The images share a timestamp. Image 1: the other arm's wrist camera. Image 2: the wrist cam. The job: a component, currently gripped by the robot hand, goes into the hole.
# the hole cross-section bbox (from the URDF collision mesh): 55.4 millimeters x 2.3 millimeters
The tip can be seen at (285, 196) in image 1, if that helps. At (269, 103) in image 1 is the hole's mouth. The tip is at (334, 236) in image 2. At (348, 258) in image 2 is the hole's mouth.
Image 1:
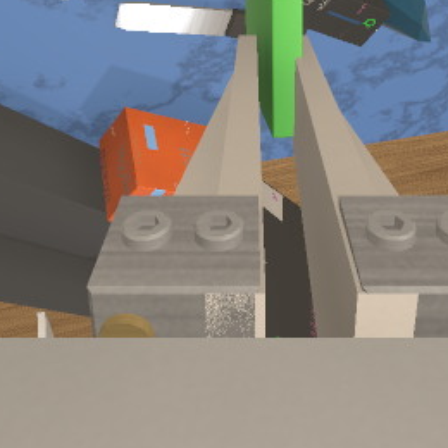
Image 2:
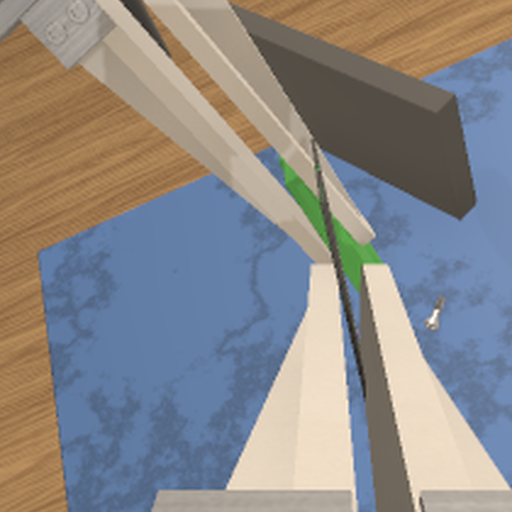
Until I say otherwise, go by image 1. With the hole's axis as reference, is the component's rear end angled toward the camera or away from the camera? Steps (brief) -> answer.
Tip at (285, 196)
30 mm back along its center line: (285, 294)
If it were straight, that would be at (285, 292)
The difference has a component of 2.2 px toward the camera
At about 2.1 px/mm, that's 2.2 / 2.1 = 1.0 mm
Its rear end leans asin(1.0 / 30) = 2° that way, so its tip points away from the camera
Answer: toward

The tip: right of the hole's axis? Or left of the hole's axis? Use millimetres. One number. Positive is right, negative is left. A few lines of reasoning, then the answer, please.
Tip at (285, 196), hole at (269, 103)
Gap along the axis ≈ 23.1 mm
Pushed straight in, it lands at (285, 117)
Its miss has a component of 15.2 px right
Scale that way ≈ 3.54 px/mm
Offset = 15.2 / 3.54 = 4.3 mm
Answer: +4.3

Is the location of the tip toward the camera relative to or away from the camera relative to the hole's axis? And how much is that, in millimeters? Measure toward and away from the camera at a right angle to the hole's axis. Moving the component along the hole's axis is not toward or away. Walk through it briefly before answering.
Image 1: tip at (285, 196), hole at (269, 103)
Image 2: tip at (334, 236), hole at (348, 258)
Let g be the gap along the axis, d the offset away from image 1's camera, and s the offset to the right in image 1
s ≈ 4.3 mm
In image 1 it looks 26.1 mm out along the axis: 0.96 g - 0.28 d = 26.1
In image 2 it looks -7.0 mm out along the axis: 0.29 g + 0.86 d - 0.41 s = -7.0
Solving: g = 23.1 mm, d = -13.9 mm
Answer: toward, 13.9 mm

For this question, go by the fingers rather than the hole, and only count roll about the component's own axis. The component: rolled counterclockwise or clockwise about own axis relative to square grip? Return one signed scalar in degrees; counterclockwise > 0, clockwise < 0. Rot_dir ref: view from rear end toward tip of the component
+13

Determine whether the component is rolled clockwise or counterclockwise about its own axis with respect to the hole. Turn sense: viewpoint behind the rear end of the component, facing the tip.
clockwise
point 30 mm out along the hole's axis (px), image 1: (270, 197)
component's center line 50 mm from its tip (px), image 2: (344, 289)
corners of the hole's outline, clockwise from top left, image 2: (295, 186), (302, 182), (398, 325), (392, 329)
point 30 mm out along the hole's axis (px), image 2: (358, 289)
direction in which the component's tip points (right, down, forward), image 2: [-0.02, -0.33, 0.95]
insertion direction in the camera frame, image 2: [-0.05, -0.35, 0.94]
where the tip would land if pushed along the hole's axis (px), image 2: (329, 216)

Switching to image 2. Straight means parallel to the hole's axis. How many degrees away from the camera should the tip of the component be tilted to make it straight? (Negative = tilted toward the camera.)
-2°
